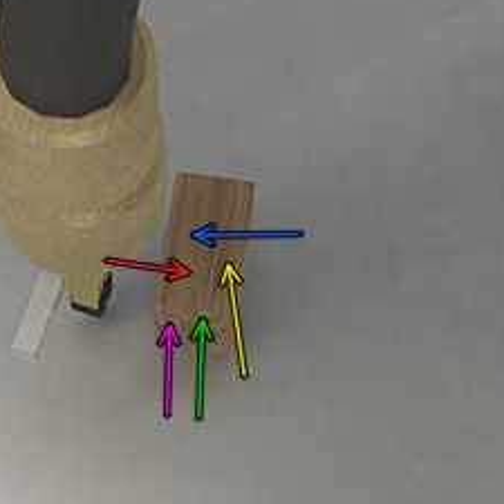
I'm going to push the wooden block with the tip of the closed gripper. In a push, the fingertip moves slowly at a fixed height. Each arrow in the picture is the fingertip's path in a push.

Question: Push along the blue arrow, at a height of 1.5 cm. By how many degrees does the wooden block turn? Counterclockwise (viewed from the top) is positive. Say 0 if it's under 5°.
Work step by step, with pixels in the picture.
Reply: The push goes from (300, 234) to (194, 235).
In the picture, it goes mostly left.
The center of mass is at (204, 263). Projected to the push's height, it's at (204, 270).
The push's line passes above the center of mass.
Pushing left, above the center of mass, turns it counterclockwise.
Answer: 41
